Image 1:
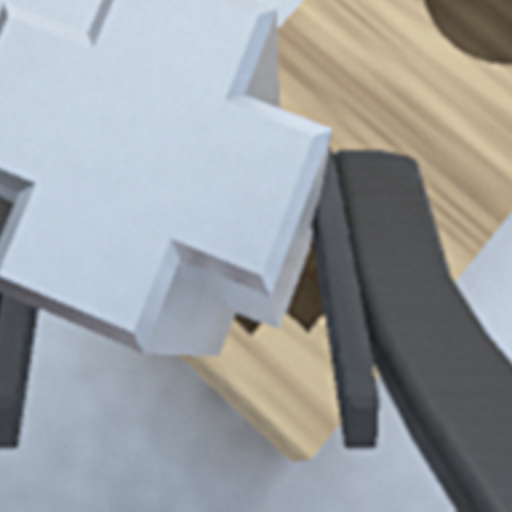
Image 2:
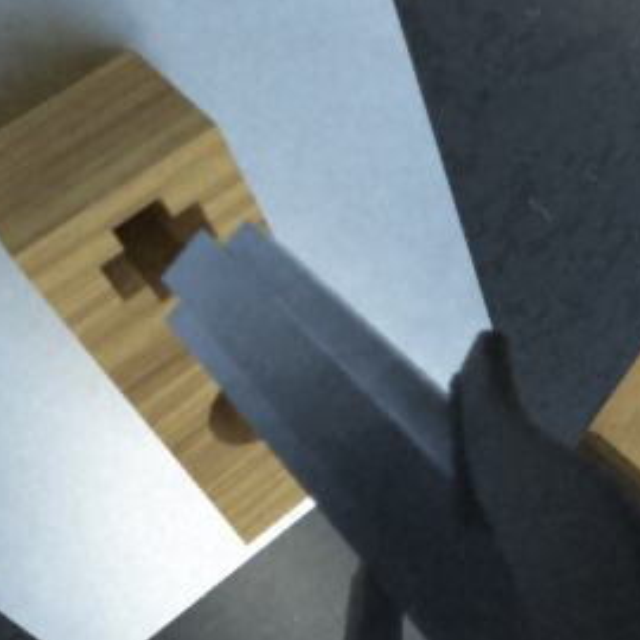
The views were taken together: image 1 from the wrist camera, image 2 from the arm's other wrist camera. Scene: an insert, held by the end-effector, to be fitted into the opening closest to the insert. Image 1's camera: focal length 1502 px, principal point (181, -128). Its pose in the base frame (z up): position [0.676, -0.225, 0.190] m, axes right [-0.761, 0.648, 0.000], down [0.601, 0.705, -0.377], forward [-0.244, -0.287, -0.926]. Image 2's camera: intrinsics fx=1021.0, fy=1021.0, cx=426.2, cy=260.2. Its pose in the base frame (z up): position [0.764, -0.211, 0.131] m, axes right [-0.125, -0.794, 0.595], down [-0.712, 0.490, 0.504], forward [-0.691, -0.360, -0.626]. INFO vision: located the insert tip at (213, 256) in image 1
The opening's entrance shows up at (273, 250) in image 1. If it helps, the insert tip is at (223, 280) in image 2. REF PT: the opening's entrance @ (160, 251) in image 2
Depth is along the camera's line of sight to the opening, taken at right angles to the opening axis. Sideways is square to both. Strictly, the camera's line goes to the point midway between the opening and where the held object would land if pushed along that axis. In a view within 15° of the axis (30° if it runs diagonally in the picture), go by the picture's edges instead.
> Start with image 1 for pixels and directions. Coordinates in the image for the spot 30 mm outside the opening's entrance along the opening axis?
(289, 211)
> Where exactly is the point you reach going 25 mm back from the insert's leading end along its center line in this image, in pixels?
(201, 239)
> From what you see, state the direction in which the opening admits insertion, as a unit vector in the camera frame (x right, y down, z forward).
[0.00, 0.38, 0.93]
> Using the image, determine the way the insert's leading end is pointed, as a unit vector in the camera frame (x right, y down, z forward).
[0.07, 0.31, 0.95]
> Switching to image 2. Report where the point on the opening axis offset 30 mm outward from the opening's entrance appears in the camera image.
(245, 349)
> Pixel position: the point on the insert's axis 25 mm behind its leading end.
(304, 363)
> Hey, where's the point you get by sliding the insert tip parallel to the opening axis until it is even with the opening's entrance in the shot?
(156, 206)
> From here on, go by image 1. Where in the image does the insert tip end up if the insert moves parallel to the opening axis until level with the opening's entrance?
(209, 282)
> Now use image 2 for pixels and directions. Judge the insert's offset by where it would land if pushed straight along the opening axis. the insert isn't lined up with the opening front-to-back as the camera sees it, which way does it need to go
back, away from the camera
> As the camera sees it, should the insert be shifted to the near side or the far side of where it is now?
the far side
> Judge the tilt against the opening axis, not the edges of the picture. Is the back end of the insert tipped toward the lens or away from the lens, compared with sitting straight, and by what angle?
Toward the lens, 6°
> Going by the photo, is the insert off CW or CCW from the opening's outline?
It's off 20° CCW.
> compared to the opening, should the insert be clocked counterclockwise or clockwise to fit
clockwise
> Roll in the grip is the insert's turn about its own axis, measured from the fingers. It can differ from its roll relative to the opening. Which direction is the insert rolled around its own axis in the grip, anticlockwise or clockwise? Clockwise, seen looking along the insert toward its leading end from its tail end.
Clockwise
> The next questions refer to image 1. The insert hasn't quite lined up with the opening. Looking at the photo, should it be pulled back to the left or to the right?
It should be pulled back to the right.
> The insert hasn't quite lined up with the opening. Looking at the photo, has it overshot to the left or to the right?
It has overshot to the left.
